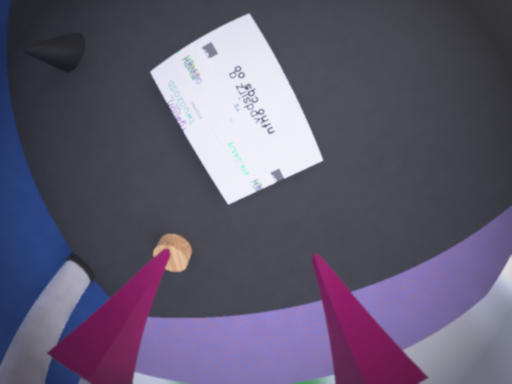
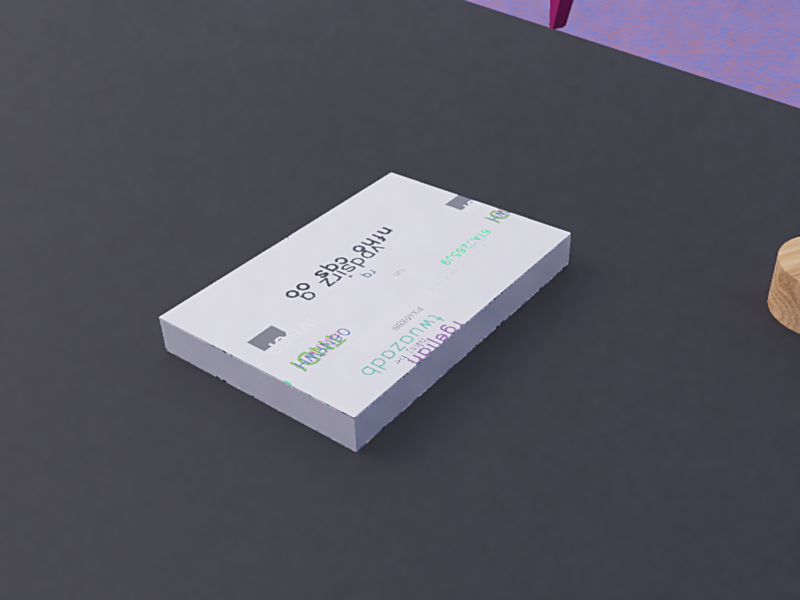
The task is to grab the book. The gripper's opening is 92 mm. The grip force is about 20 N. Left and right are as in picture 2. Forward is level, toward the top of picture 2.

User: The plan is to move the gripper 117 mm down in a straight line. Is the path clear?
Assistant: Yes
